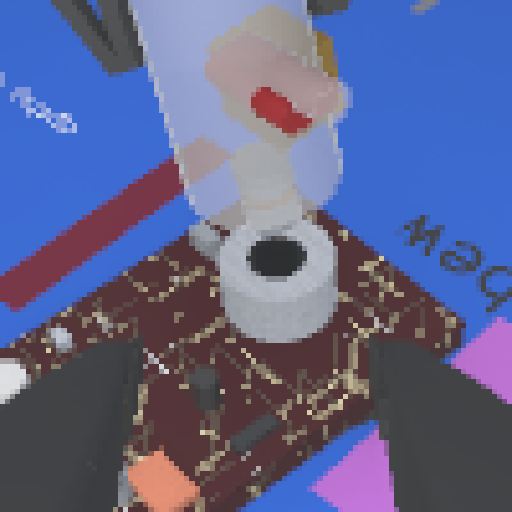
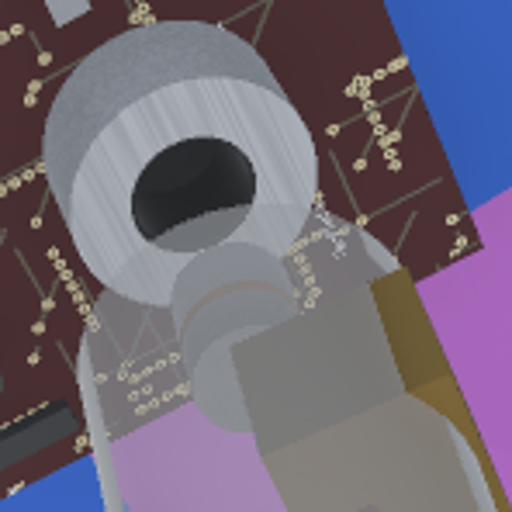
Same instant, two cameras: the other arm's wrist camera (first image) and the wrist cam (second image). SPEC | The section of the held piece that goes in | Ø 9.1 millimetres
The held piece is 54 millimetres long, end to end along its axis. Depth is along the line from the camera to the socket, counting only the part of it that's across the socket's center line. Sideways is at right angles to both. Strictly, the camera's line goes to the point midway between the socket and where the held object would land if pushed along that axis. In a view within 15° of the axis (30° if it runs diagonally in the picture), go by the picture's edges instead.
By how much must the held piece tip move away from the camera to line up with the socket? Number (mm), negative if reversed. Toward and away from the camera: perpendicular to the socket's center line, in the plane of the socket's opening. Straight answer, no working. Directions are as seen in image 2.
-2
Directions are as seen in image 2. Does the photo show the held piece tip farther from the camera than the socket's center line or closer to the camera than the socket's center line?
Farther
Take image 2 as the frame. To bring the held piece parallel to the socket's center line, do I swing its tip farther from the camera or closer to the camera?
Closer
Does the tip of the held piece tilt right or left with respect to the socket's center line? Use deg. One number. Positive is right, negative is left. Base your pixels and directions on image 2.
5.6
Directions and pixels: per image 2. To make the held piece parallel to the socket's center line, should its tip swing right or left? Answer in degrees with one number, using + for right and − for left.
-5.6
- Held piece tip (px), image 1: (274, 216)
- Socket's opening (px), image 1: (276, 257)
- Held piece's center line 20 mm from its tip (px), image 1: (250, 124)
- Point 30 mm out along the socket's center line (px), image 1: (265, 122)
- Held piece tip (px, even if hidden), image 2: (229, 292)
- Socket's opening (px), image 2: (193, 195)
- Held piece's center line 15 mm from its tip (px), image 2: (259, 397)
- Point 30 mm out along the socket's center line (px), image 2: (302, 398)
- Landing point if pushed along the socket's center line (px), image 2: (190, 219)
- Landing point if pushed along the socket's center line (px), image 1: (278, 265)
